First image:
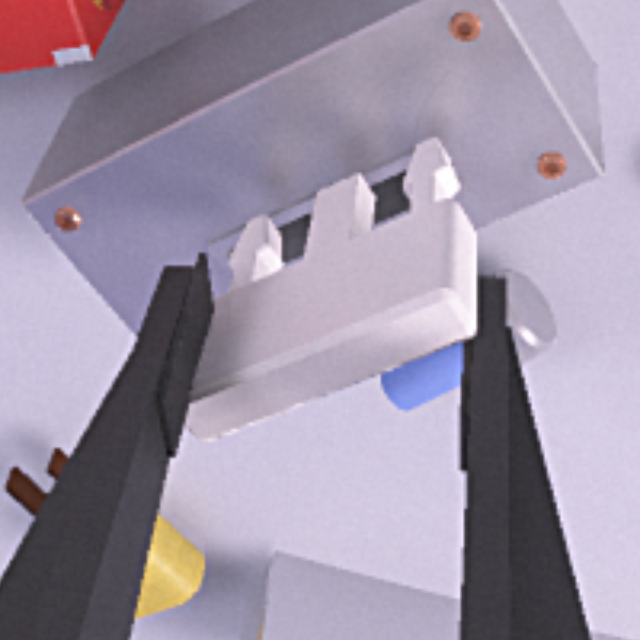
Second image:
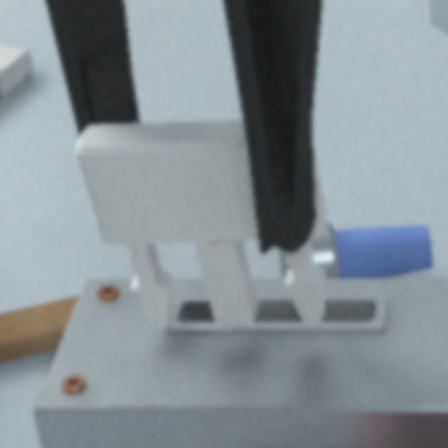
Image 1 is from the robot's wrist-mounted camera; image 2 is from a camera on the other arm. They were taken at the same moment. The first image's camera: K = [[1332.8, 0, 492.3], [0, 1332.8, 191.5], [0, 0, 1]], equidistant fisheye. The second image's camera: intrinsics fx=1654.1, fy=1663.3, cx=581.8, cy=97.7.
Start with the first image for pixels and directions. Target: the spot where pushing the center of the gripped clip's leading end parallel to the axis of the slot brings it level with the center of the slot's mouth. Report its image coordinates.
(349, 180)
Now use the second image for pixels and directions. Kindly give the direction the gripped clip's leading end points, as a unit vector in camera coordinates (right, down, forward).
[0.07, 0.81, 0.58]
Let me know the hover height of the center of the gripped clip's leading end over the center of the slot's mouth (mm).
2.9 mm
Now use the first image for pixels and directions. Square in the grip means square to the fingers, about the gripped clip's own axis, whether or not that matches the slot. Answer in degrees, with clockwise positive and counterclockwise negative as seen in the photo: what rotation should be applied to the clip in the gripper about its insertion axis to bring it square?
+28°
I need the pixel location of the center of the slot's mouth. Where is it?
(333, 222)
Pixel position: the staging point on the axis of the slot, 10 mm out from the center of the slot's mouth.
(324, 266)
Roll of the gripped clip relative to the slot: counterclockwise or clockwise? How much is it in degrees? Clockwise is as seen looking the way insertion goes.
clockwise, 2°
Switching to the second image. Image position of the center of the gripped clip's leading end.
(237, 316)
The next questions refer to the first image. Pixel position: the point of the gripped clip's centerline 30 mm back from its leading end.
(325, 323)
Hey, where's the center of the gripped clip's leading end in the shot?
(346, 192)
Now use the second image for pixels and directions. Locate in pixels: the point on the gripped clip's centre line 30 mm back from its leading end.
(203, 179)
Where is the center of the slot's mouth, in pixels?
(277, 311)
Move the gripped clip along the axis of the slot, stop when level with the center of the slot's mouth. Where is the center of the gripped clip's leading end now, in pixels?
(239, 330)
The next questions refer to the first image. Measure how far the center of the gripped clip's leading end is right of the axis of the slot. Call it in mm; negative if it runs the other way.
1.0
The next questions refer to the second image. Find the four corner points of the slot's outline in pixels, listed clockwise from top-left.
(182, 300), (377, 300), (374, 321), (175, 322)
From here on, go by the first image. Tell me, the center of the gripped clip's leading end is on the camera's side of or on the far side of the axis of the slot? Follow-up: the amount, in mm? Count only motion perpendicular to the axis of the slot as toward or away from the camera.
camera's side, 7.7 mm
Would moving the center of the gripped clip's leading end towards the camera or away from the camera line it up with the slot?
away
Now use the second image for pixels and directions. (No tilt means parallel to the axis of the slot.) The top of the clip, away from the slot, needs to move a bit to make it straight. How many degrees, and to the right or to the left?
5° to the right
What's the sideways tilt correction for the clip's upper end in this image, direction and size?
Right, 5°
